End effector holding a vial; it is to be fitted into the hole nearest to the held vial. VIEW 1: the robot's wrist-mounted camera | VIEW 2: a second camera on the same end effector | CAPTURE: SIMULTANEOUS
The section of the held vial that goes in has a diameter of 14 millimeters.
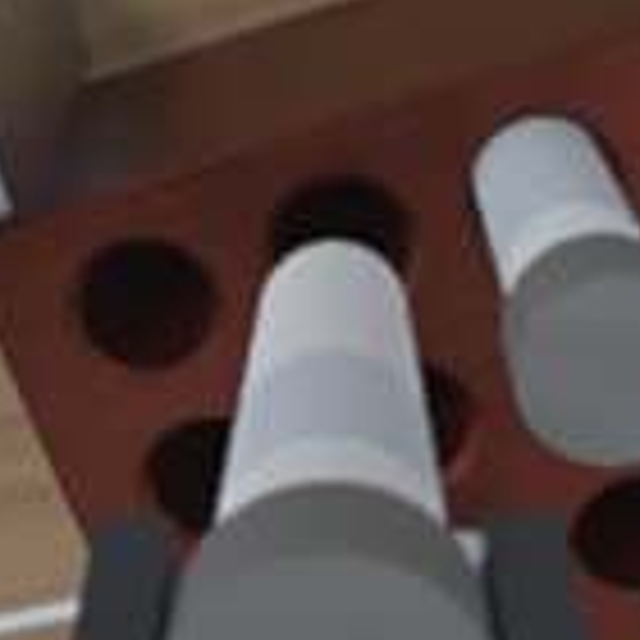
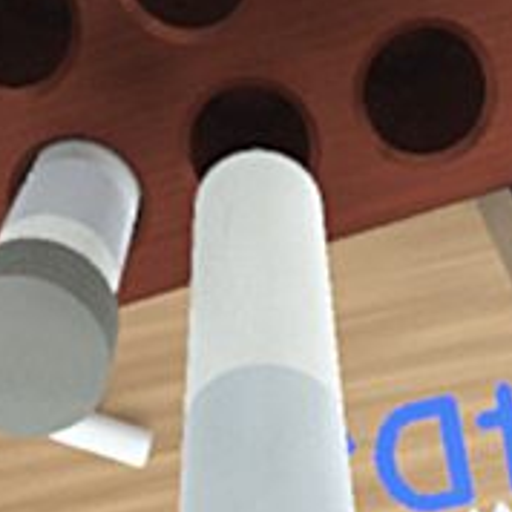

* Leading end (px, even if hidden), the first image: [334, 312]
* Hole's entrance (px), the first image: [342, 250]
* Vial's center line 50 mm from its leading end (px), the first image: [332, 472]
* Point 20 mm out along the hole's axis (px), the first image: [344, 319]
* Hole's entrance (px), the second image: [249, 151]
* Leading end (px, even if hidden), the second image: [258, 207]
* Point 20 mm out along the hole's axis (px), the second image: [248, 199]
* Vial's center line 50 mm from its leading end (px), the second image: [265, 477]
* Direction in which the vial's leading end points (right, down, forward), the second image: [-0.05, -0.66, 0.75]
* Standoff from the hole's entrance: 20.1 mm
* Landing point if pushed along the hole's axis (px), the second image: [257, 158]
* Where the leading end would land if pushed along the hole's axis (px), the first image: [332, 243]
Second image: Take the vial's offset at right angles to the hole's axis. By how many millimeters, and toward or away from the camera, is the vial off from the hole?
0.9 mm away from the camera.
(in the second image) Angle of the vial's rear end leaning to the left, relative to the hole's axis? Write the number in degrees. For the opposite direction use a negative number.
-1
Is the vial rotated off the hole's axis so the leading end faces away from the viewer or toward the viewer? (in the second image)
Toward
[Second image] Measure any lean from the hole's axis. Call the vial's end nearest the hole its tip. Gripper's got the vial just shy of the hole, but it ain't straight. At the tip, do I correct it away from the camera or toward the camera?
Away
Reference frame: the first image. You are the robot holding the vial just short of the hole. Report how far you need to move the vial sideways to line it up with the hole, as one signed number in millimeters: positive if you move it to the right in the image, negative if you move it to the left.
+1.0 mm
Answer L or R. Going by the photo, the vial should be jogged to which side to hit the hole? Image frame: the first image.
R
